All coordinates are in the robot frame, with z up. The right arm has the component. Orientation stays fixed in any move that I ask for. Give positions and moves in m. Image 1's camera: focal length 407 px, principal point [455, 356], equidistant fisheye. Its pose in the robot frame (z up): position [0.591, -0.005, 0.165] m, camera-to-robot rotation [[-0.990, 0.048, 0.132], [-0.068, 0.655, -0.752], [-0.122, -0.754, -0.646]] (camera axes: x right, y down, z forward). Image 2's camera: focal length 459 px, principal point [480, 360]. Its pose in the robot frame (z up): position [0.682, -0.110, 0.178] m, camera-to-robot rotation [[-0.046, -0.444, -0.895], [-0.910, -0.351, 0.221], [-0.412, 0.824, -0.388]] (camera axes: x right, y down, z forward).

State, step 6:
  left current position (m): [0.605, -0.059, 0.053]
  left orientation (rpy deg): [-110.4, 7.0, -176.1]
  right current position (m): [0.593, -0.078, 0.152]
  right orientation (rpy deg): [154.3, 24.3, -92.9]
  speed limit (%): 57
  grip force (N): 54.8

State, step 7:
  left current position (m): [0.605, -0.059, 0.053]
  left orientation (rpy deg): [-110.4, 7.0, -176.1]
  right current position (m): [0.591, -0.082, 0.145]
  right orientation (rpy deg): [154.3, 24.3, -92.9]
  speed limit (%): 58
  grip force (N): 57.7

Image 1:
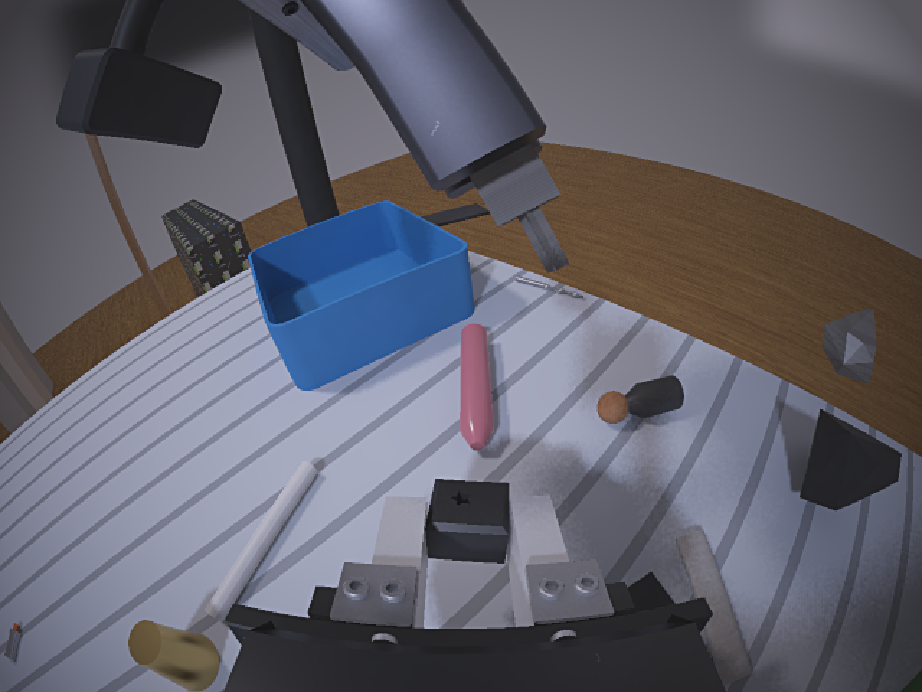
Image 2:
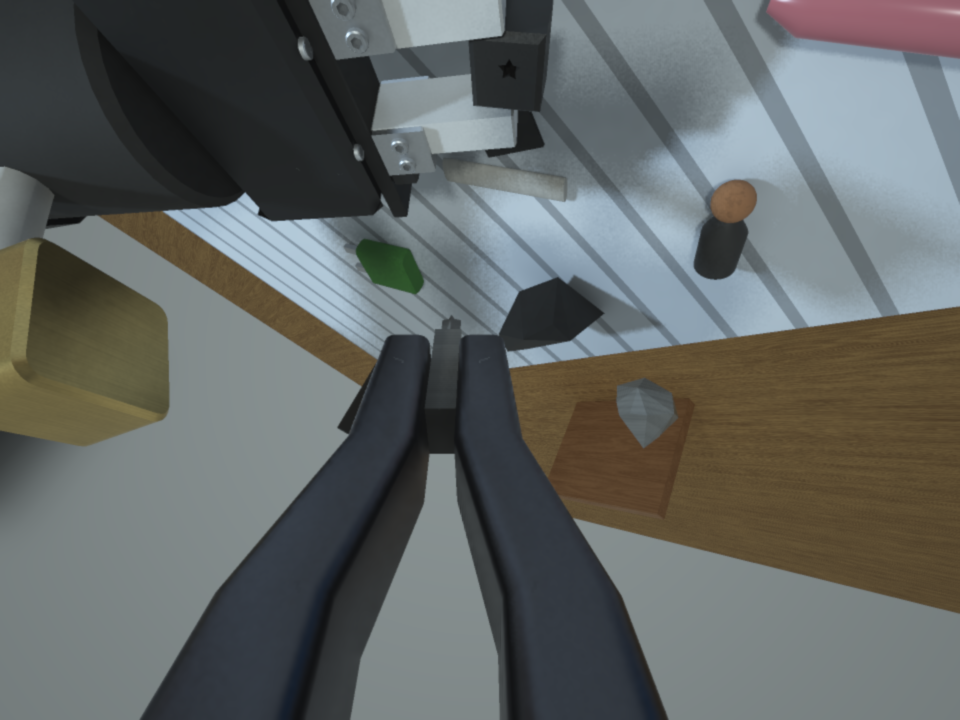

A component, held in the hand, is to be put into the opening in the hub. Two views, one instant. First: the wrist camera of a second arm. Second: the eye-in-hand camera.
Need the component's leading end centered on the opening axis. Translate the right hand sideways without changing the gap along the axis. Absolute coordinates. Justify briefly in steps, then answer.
Now at [0.591, -0.082, 0.145]
Move by [0.019, -0.004, 0.001]
x: 0.591 + 0.019 = 0.610
y: -0.082 - 0.004 = -0.086
z: 0.145 + 0.001 = 0.146
Answer: [0.610, -0.086, 0.146]
